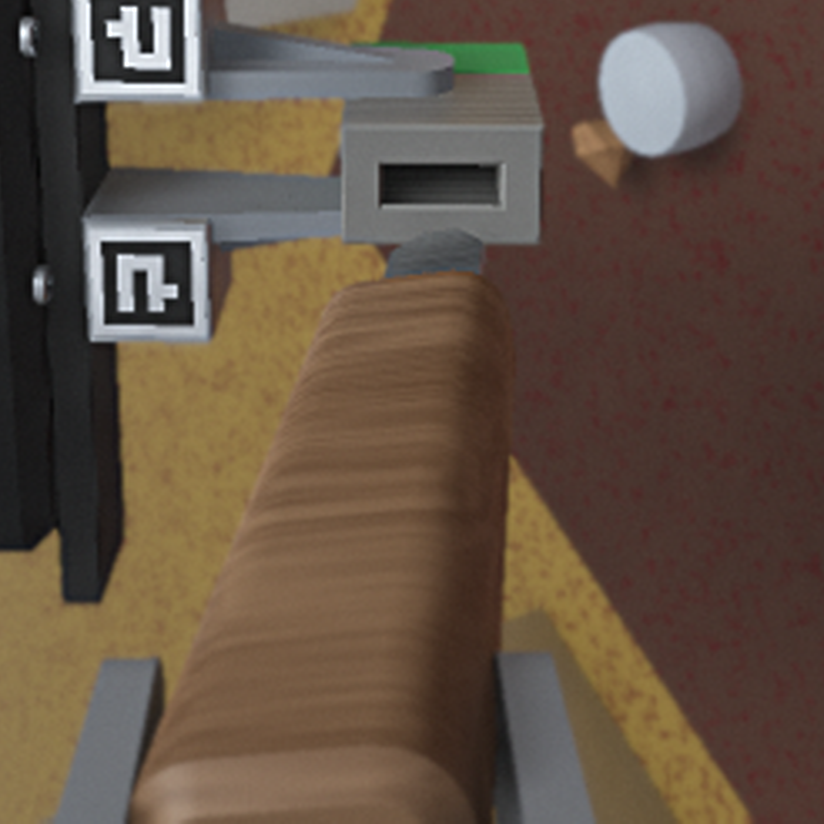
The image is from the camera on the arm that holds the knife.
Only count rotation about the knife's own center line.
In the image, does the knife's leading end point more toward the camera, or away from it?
away
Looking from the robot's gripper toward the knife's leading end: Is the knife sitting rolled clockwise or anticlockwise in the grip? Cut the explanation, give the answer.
anticlockwise
